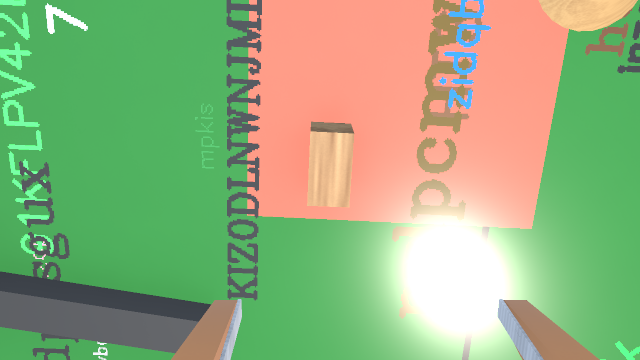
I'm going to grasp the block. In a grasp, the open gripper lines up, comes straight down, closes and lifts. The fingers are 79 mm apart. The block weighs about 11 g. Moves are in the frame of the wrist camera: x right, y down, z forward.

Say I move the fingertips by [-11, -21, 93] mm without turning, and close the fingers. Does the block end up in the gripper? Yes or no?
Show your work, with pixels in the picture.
Open fingertips: [248, 216] and [407, 216]
Their height above the table: 17 mm
Way in: clear.
Between the pads: nothing. They close 4 mm to the side of it.
Answer: No

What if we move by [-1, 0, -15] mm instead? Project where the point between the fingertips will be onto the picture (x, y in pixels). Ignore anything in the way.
[371, 321]

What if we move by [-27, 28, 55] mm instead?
[291, 341]

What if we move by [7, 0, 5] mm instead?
[389, 303]
